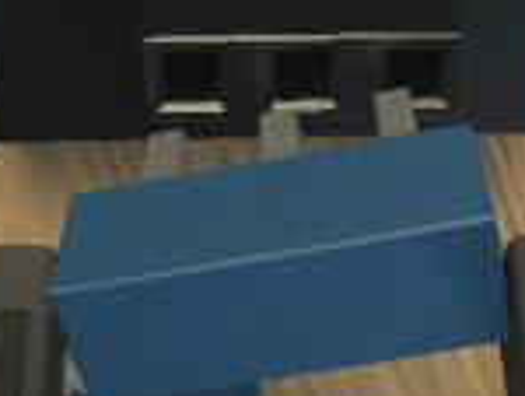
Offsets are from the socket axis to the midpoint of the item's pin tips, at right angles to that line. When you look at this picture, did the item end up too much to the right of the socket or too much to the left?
left
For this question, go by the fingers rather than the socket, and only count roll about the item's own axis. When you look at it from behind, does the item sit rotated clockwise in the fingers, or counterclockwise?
counterclockwise
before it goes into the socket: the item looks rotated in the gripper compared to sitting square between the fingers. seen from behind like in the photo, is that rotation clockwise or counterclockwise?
counterclockwise
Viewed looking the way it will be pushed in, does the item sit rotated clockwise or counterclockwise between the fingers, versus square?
counterclockwise
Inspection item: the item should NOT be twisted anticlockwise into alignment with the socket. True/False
True
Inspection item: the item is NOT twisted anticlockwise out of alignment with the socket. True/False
False
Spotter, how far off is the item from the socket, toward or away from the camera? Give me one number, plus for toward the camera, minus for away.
-3.5 mm
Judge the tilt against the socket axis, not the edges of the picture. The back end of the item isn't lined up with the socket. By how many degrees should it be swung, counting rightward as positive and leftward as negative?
+2°
